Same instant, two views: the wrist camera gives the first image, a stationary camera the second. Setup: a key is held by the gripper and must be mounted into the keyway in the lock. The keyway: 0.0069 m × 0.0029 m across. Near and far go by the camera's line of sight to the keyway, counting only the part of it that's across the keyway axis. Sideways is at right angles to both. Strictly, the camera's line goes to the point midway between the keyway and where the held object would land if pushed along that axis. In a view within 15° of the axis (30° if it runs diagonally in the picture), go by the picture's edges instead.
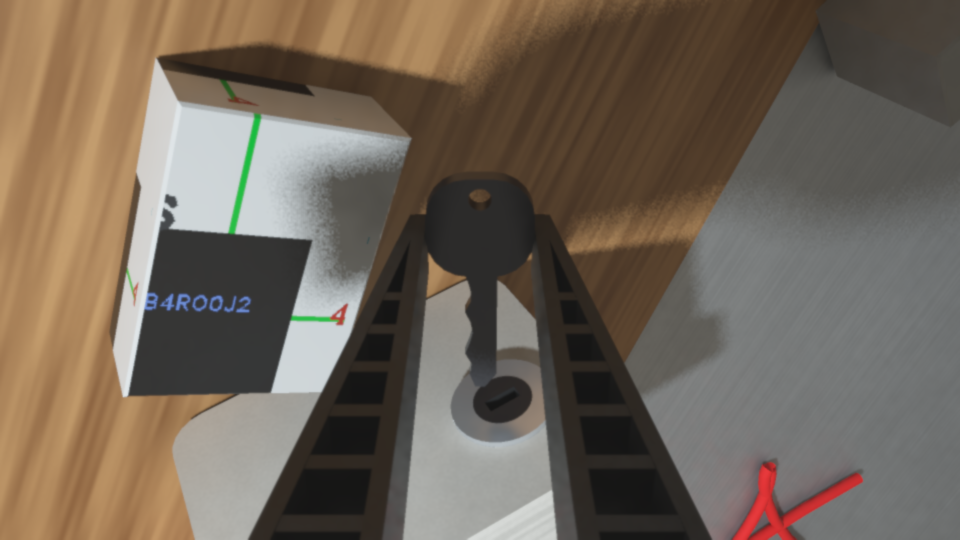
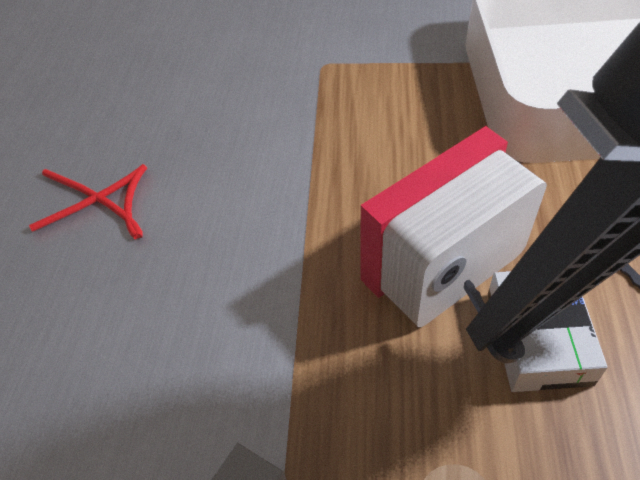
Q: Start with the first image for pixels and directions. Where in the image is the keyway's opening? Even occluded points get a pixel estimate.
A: [502, 399]

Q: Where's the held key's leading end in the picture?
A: [480, 382]

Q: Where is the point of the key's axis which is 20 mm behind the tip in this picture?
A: [480, 295]

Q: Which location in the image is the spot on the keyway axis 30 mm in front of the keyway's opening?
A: [470, 292]

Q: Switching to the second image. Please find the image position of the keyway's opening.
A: [450, 274]

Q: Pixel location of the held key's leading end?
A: [466, 281]

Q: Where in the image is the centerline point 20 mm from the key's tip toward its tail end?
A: [487, 315]

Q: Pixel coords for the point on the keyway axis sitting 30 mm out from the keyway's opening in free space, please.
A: [495, 316]

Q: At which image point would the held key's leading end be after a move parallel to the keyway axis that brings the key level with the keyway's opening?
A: [455, 271]

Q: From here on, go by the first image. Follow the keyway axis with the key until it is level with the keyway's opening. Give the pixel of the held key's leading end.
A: [487, 407]

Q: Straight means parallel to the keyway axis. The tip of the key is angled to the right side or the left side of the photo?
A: It is angled to the left side.

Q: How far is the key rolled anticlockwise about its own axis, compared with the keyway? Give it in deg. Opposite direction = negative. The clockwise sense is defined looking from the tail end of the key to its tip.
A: -25.9

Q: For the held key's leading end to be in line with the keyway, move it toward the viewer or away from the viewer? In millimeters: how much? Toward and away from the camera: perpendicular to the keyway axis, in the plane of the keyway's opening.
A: 1.0 mm away

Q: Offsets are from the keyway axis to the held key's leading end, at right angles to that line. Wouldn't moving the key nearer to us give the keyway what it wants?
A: No

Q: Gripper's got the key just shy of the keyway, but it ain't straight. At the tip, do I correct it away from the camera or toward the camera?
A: Away
